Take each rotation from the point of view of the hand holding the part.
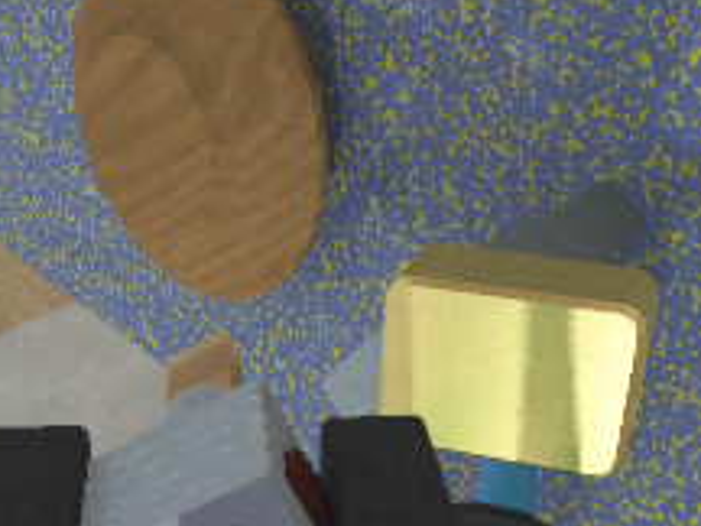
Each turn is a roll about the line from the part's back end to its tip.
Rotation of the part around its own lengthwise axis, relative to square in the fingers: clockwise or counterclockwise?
Counterclockwise
